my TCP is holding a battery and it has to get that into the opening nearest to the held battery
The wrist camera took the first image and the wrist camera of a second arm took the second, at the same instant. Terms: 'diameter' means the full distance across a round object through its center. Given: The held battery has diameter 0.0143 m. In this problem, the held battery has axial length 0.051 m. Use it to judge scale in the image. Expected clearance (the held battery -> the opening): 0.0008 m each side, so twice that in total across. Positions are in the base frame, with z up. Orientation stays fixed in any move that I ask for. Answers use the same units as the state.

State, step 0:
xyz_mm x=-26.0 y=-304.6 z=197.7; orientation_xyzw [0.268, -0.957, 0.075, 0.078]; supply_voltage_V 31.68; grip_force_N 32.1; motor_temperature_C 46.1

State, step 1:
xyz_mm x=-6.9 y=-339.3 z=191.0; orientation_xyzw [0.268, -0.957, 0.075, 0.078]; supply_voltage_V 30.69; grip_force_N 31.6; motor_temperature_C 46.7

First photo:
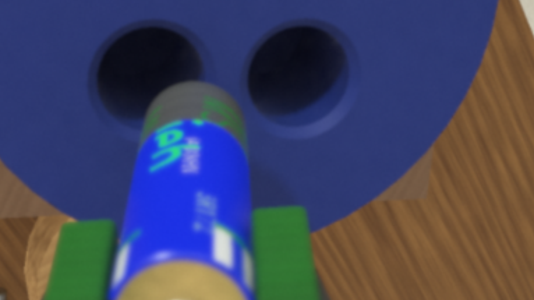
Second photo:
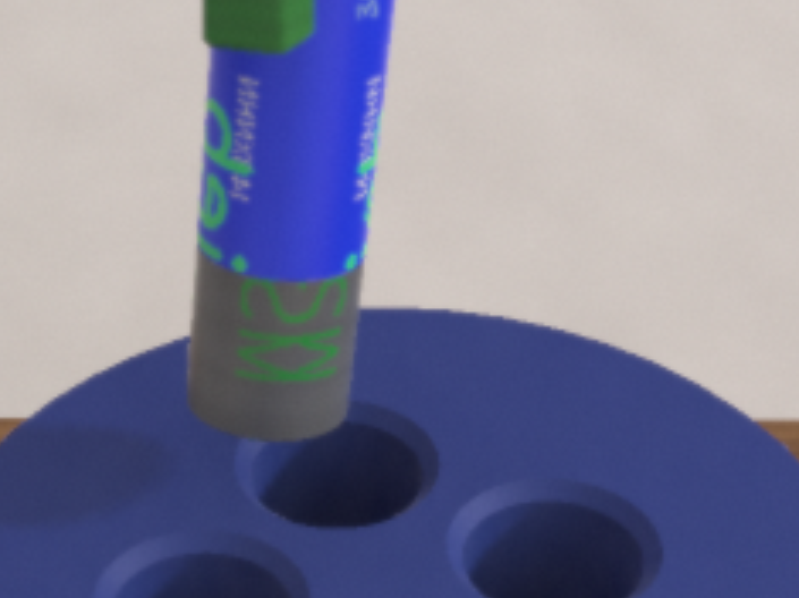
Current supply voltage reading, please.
30.69 V
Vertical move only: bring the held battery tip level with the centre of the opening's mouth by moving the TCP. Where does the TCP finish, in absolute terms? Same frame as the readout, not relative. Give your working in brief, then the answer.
Now at x=-6.9 y=-339.3 z=191.0
Move by x=0.0 y=0.0 z=-7.9
x: -6.9 + 0.0 = -6.9
y: -339.3 + 0.0 = -339.3
z: 191.0 - 7.9 = 183.1
Final answer: x=-6.9 y=-339.3 z=183.1
